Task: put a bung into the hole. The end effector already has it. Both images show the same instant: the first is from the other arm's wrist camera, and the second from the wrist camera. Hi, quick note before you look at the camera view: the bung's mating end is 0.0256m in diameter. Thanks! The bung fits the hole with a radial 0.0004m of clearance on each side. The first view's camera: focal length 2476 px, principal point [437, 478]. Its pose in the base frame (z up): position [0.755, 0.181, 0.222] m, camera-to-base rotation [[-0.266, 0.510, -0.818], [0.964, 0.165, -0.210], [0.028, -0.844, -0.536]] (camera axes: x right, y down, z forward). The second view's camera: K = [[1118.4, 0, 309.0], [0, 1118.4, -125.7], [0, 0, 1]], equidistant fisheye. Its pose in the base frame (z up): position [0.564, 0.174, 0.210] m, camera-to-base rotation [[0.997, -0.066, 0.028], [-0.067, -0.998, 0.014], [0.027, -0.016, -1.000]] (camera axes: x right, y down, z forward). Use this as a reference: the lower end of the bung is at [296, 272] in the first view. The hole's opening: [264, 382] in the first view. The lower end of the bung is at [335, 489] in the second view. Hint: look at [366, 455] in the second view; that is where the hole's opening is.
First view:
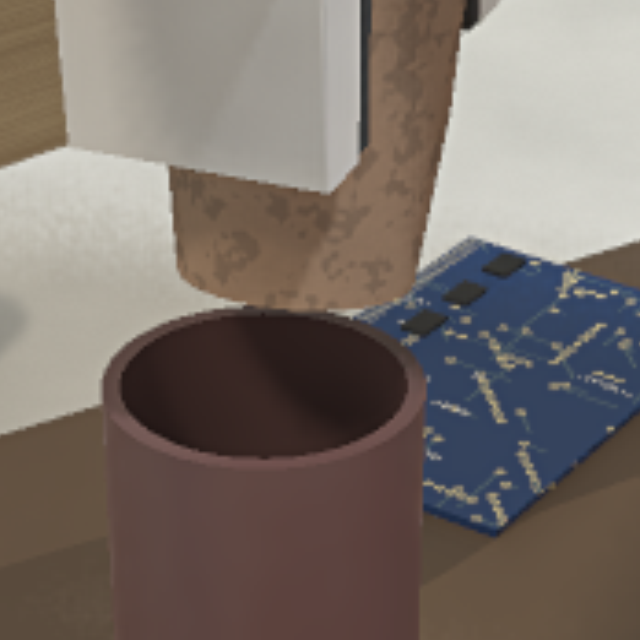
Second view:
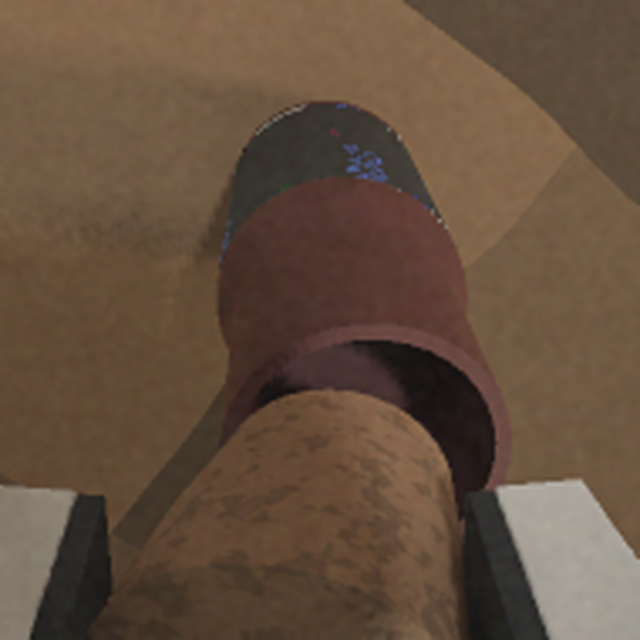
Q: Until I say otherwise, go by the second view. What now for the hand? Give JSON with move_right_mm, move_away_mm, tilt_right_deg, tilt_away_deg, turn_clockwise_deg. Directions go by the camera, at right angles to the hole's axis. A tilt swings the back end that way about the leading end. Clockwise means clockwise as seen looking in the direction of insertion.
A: {"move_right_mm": 3.4, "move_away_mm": 2.1, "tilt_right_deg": 11, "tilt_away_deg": 1, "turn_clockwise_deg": 0}
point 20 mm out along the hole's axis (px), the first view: [262, 185]
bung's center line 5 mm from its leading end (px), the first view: [299, 219]
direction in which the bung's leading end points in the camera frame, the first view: [-0.08, 0.92, 0.38]
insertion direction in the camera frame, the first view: [-0.03, 0.84, 0.54]
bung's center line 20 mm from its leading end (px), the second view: [299, 614]
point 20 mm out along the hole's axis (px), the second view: [384, 561]
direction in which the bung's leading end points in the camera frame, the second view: [0.16, 0.01, 0.99]
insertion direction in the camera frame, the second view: [-0.03, 0.02, 1.00]
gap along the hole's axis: 9.9 mm
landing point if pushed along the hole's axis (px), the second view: [330, 441]
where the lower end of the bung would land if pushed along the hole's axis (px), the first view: [296, 367]
